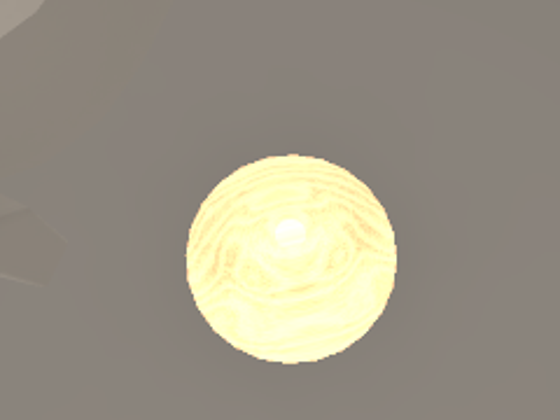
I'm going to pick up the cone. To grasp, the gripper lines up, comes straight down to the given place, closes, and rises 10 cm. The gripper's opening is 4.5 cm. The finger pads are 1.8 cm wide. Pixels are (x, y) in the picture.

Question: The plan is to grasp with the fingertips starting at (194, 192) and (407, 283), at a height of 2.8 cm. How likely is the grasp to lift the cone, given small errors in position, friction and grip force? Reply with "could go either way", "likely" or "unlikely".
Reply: could go either way
